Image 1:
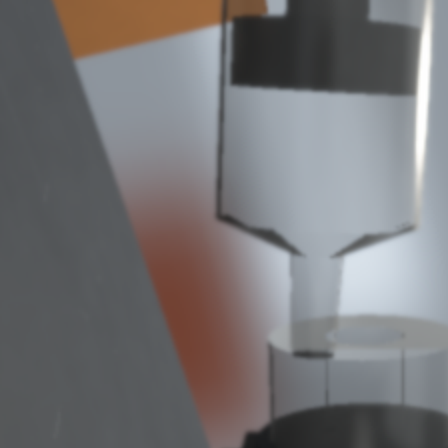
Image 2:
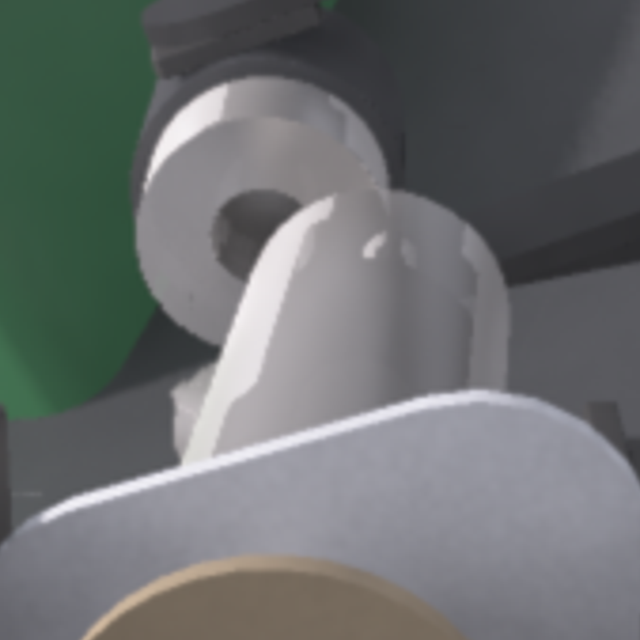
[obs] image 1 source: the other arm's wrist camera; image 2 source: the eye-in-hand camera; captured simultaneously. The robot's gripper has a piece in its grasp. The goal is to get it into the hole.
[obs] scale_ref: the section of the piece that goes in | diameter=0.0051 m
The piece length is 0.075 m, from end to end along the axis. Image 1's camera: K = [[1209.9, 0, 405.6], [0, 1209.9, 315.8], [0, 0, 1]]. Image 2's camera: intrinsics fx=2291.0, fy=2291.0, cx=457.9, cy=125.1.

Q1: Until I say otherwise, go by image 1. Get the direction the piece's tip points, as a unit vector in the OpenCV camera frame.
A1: [-0.05, 0.98, 0.16]
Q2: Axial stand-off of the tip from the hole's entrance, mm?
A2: 0.3 mm
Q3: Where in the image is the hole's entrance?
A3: [364, 335]
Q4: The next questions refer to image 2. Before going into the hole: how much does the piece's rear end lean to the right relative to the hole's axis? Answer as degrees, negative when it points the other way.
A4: -4.4
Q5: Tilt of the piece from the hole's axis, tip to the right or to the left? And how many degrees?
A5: right, 4.4°
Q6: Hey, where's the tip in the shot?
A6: [389, 257]
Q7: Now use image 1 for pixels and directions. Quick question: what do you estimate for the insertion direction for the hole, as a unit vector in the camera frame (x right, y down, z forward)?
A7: [0.00, 0.97, 0.22]
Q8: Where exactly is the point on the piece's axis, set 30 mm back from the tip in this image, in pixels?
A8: [326, 32]
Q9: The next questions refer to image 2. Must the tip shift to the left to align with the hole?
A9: yes
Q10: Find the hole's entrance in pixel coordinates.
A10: [262, 237]
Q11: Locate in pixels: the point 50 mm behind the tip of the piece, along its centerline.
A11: [329, 546]
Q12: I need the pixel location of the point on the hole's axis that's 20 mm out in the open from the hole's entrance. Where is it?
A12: [249, 338]
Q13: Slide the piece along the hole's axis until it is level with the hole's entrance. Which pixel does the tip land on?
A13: [389, 255]
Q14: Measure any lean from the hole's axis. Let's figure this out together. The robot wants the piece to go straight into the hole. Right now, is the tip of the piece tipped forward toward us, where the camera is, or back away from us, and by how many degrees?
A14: Back away from us, 1.6 degrees.
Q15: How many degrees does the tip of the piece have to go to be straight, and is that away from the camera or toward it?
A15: 1.6°, toward the camera
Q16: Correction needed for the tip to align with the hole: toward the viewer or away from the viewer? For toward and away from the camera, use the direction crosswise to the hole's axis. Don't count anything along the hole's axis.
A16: toward
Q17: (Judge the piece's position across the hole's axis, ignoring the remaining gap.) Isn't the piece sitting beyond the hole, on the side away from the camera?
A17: Yes
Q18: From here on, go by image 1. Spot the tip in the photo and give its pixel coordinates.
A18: [312, 354]
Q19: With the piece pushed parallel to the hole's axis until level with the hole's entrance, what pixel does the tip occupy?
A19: [312, 357]
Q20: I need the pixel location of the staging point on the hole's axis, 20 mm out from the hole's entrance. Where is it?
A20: [363, 139]
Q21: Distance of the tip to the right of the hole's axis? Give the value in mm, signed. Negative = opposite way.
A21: -5.1
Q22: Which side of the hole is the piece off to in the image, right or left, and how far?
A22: Left, 5.1 mm
